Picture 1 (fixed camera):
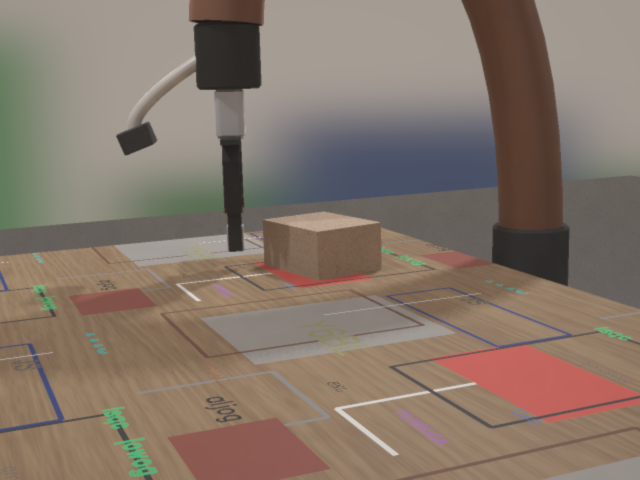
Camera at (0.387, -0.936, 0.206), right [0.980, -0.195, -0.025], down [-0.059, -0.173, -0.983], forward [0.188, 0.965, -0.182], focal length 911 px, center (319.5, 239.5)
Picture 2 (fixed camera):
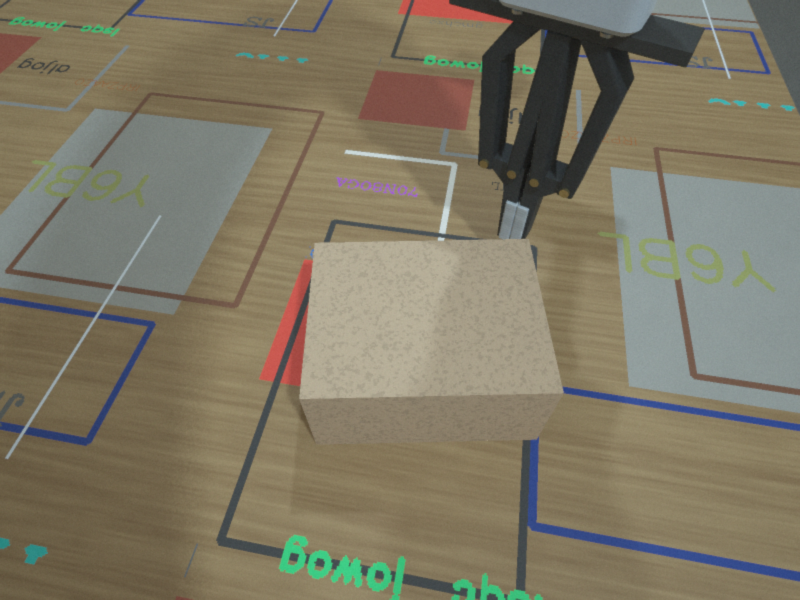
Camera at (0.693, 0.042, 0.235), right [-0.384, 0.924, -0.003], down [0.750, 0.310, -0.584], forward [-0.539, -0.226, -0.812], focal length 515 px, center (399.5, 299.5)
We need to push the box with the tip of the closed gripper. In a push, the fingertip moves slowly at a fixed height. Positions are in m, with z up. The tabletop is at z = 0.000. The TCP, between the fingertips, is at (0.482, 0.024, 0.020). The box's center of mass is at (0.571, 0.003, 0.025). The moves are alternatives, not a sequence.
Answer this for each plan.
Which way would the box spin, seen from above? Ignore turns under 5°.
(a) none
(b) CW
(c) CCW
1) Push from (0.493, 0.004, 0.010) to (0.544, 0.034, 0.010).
b
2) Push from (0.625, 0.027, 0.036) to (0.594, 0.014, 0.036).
a
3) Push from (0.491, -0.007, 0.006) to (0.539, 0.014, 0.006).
b
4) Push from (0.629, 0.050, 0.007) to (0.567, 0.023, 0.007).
c
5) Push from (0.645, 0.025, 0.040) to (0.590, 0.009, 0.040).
a
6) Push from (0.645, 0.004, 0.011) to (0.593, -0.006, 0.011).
b
